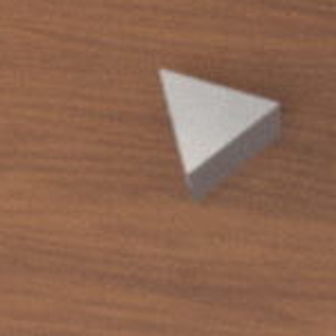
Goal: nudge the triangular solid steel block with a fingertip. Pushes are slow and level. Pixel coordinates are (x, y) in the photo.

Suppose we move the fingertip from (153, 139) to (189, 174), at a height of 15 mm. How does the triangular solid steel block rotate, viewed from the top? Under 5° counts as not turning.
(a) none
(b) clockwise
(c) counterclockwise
c
